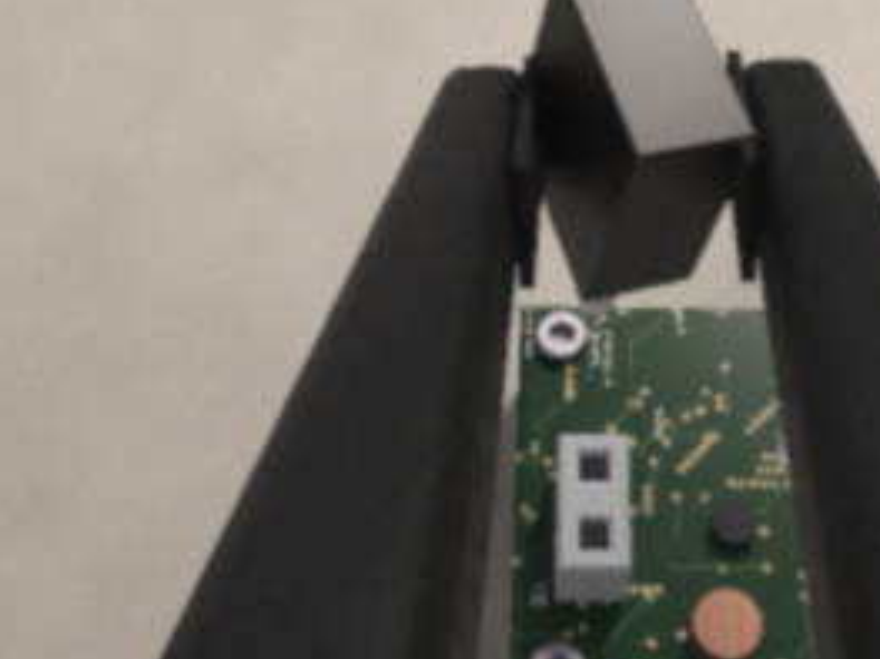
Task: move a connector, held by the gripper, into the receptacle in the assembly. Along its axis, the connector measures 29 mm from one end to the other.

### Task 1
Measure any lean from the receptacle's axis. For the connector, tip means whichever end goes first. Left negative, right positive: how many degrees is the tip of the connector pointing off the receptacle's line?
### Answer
-9°

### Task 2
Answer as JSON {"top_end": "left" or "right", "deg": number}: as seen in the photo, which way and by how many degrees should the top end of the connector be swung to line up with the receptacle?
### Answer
{"top_end": "left", "deg": 9}

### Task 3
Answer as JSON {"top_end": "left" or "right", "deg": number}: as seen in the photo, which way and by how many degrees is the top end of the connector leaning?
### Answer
{"top_end": "right", "deg": 9}

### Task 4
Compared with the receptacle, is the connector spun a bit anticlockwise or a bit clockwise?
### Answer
anticlockwise

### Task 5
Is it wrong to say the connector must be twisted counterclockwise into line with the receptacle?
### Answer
Yes

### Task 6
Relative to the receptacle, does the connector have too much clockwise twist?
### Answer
No.

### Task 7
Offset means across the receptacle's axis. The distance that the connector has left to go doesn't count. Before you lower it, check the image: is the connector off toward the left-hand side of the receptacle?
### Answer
Yes

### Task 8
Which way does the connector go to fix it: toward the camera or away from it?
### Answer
Away from the camera, 4 mm.

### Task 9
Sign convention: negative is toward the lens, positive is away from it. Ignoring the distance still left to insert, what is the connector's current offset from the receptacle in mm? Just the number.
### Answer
-4

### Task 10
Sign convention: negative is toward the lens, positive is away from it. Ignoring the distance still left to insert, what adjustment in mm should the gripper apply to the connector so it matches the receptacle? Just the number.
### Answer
4

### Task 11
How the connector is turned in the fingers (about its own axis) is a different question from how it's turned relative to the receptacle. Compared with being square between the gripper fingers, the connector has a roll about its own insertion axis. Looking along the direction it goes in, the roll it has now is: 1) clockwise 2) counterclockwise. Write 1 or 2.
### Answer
2

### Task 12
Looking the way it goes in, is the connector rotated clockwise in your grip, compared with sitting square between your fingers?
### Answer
No

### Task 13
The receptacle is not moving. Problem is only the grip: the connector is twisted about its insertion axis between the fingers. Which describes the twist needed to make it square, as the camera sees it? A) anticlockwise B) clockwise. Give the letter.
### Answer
B
